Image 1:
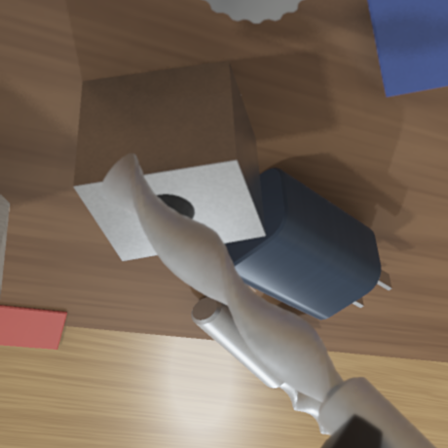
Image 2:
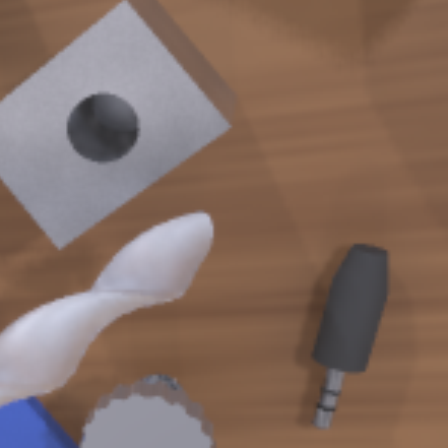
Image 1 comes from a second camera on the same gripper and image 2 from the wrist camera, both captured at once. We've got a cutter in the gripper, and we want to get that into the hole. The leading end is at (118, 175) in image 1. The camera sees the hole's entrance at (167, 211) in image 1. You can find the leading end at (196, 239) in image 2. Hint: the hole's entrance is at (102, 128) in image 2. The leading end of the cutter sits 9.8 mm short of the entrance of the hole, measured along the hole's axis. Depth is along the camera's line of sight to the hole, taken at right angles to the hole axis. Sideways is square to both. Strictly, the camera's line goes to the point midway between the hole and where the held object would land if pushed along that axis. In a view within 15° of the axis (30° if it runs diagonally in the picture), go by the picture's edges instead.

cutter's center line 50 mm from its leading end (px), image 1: (275, 333)
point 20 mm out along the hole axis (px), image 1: (168, 278)
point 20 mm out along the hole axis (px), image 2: (85, 149)
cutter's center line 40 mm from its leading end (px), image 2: (31, 358)
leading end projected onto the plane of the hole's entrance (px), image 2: (199, 224)
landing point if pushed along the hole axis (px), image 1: (119, 142)
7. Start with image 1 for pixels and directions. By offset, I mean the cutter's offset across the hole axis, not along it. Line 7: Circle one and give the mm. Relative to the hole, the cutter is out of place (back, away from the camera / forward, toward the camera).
Forward, toward the camera, 20.6 mm
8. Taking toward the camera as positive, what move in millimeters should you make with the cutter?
-20.6 mm
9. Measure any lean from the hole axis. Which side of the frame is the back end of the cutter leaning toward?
Right
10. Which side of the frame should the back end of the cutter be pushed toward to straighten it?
Left
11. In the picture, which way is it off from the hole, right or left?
left
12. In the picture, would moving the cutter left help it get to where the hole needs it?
No
